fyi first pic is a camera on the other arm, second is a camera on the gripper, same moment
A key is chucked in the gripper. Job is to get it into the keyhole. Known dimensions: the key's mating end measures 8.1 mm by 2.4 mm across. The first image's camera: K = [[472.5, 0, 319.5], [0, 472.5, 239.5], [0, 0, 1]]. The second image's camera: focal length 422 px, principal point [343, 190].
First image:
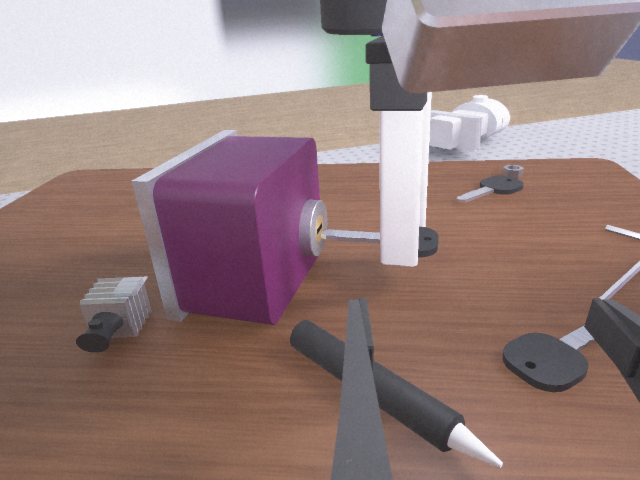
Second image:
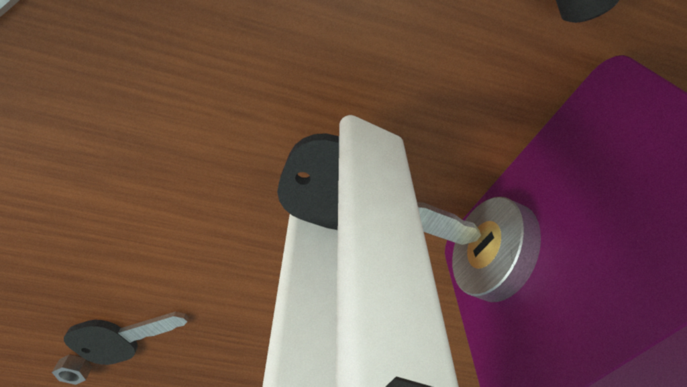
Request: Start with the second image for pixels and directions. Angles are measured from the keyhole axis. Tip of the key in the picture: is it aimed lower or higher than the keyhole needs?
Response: higher
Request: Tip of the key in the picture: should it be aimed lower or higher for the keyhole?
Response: lower
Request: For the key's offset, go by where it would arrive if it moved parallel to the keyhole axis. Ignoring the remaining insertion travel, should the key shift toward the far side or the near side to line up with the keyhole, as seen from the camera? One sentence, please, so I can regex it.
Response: It should shift toward the near side.
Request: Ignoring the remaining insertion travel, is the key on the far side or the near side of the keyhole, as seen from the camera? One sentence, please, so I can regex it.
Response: It is on the far side.
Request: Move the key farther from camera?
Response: No
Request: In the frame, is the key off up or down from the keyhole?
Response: up
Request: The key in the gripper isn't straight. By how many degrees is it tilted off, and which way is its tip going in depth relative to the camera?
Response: 3°, tip toward the camera
